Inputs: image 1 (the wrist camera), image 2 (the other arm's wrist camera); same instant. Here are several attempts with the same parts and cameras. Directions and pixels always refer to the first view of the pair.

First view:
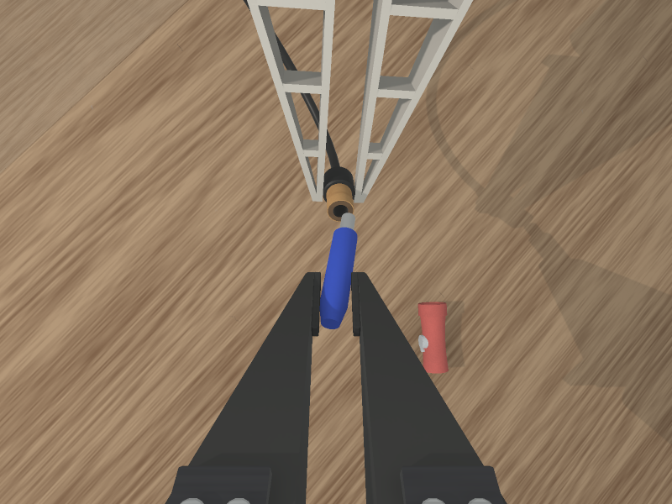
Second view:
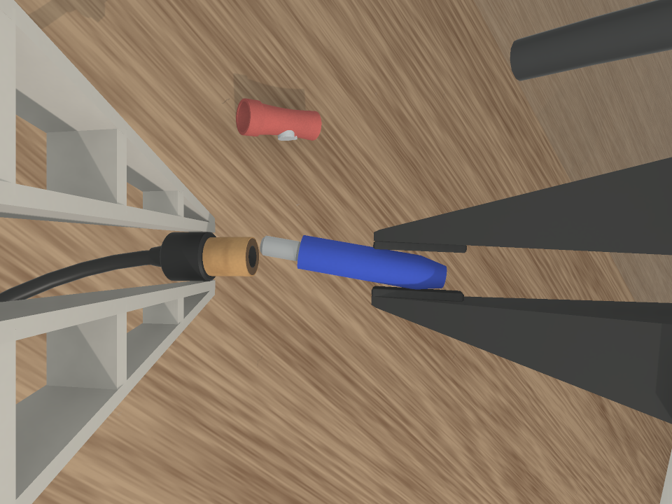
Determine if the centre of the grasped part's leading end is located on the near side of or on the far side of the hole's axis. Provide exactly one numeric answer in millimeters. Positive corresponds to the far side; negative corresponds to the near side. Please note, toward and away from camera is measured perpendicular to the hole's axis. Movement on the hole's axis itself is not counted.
1.4
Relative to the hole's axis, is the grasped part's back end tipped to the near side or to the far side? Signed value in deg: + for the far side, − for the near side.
5
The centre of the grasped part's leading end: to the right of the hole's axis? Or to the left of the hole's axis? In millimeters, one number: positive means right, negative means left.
3.0
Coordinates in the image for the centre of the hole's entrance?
[340, 211]
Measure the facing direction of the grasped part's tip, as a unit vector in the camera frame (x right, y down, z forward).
[0.14, -0.73, 0.67]
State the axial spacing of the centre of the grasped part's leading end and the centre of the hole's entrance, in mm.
2.4 mm

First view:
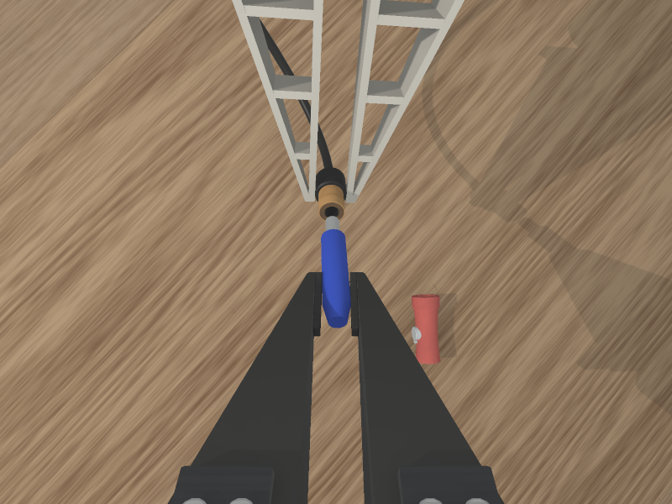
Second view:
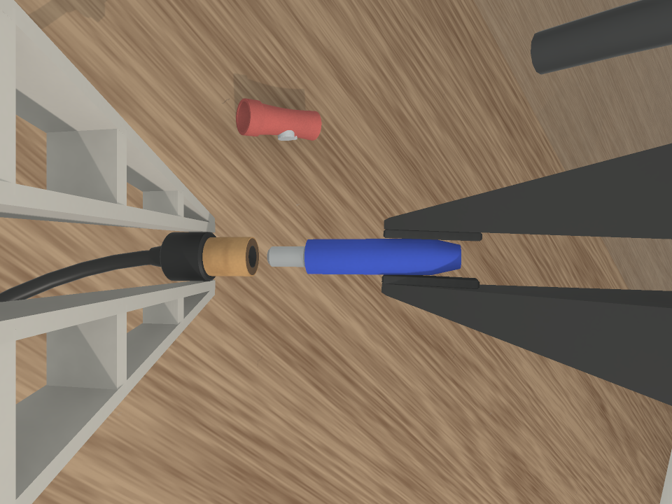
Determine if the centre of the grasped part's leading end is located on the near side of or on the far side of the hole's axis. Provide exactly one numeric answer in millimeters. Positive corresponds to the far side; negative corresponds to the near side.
0.2
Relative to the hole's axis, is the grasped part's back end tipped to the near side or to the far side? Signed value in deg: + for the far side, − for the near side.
0
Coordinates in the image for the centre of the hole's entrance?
[331, 212]
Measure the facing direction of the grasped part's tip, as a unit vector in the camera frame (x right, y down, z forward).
[-0.04, -0.69, 0.72]
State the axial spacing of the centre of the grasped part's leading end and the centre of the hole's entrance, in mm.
4.8 mm

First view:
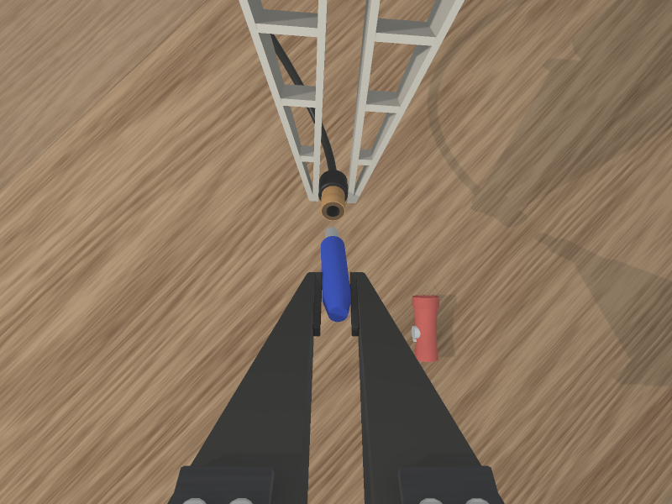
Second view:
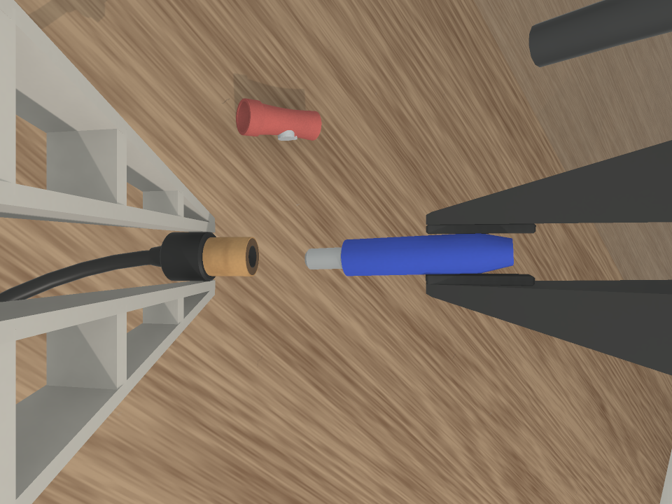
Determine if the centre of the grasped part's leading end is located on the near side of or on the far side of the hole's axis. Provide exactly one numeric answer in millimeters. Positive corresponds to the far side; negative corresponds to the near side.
-1.3
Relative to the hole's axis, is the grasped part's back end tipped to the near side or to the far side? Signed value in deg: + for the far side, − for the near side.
-10
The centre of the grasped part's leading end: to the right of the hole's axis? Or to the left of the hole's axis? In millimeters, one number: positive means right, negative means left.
-0.6
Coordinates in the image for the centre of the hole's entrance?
[333, 211]
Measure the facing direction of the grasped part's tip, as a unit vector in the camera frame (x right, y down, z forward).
[-0.05, -0.54, 0.84]
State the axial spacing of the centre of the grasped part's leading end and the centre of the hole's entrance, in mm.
15.8 mm
